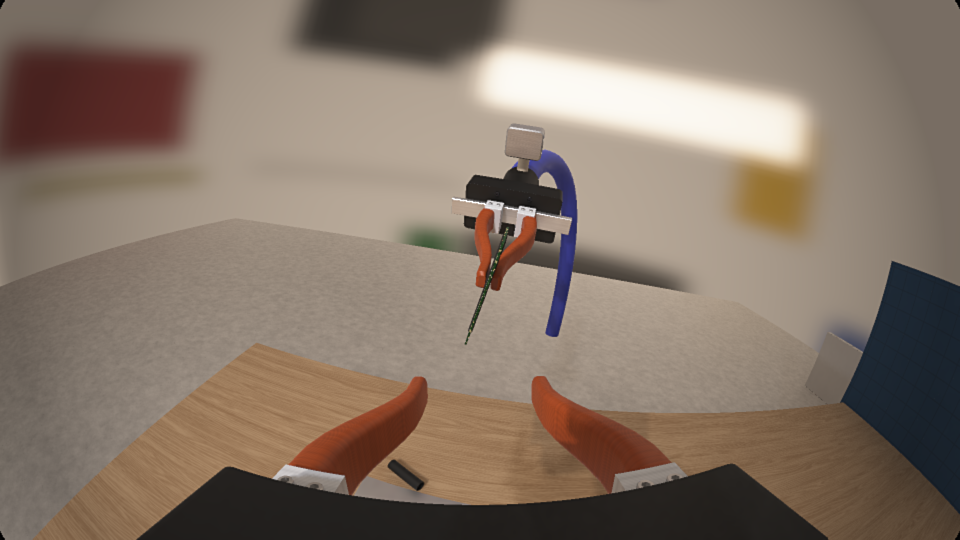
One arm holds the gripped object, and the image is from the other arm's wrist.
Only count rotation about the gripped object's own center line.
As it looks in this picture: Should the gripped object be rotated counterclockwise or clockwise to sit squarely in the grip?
counterclockwise

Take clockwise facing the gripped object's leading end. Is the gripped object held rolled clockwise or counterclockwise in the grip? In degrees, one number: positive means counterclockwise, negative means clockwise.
-11
